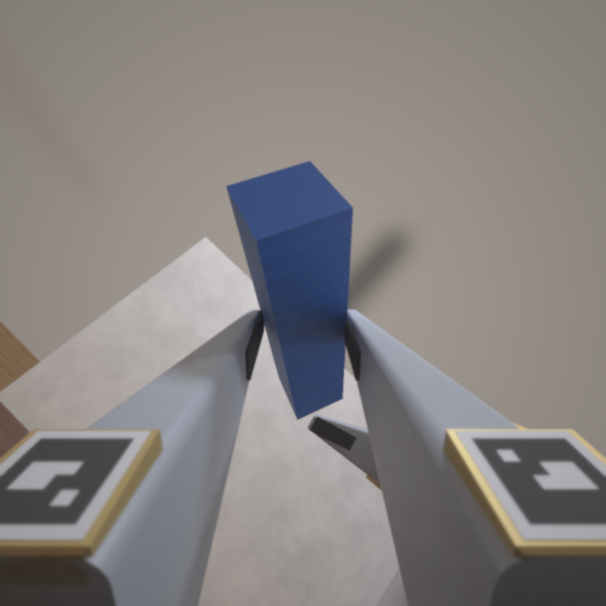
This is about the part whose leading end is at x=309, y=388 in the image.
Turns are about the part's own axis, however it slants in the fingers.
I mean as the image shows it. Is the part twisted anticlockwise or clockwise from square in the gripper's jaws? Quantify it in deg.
Anticlockwise, 24 degrees
